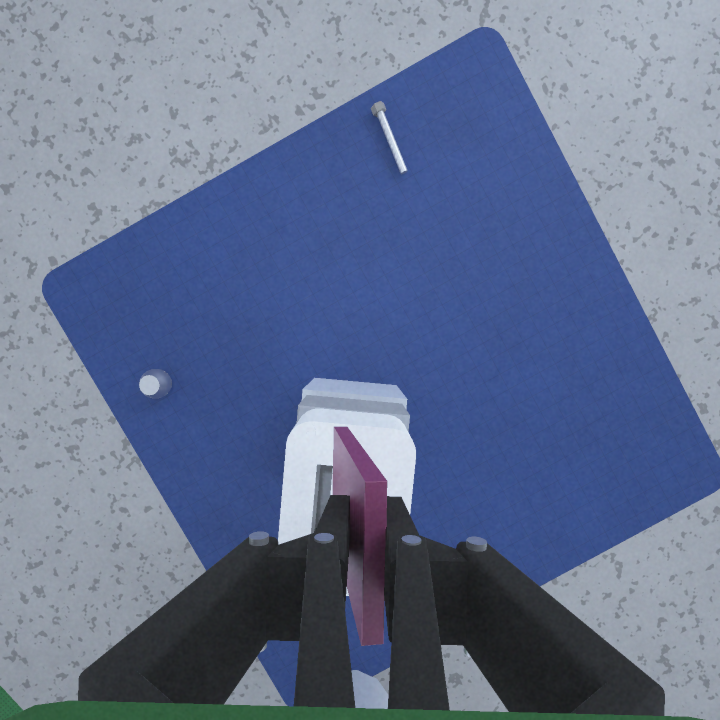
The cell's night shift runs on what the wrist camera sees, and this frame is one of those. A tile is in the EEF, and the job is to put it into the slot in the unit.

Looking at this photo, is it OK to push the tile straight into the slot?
No. Tilt the tile's rear end 9 degrees left and 3 degrees away from the camera, pivoting on its tip. Roll it 4 degrees clockwise, as seen from its rear end. Shift the tile 5.7 mm left and 24.7 mm away from the camera. Then guide it straight in.
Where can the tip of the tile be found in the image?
(339, 475)
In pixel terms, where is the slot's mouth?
(320, 511)
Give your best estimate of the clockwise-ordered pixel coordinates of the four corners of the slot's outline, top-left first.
(316, 464), (333, 465), (324, 557), (308, 556)
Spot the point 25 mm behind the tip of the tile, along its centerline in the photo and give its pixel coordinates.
(346, 494)
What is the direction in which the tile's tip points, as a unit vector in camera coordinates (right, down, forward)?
[-0.16, -0.03, 0.99]
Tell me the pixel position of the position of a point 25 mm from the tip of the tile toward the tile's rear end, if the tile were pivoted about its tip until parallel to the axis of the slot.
(336, 496)
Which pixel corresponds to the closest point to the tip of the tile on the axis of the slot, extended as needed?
(317, 527)
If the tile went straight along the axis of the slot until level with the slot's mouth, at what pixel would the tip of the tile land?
(340, 464)
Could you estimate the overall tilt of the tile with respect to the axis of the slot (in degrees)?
9
